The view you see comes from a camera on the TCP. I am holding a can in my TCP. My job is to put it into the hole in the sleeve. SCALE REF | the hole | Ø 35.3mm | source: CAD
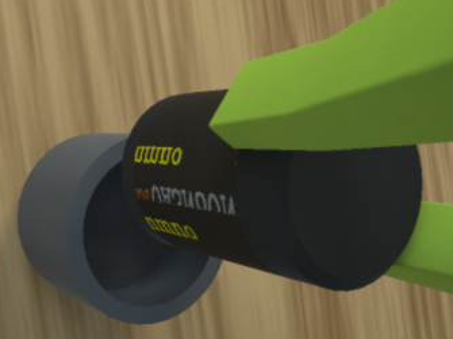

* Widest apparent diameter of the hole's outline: 156 px
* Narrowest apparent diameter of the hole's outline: 131 px
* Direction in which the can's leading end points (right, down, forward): [-0.49, 0.04, 0.87]
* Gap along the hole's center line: 10.0 mm
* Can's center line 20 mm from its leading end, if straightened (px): [241, 174]
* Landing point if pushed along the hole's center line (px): [160, 167]
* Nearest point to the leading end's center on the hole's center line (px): [176, 233]
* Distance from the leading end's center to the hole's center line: 14.0 mm
